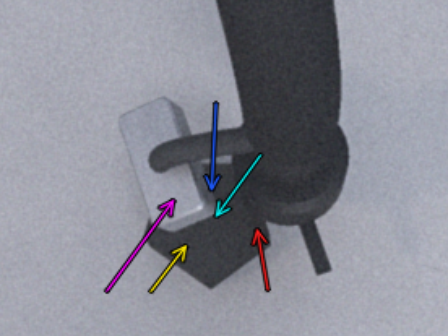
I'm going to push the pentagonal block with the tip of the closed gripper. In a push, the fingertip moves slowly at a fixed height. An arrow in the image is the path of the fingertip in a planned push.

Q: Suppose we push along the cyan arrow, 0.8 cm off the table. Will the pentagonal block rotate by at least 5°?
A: No.
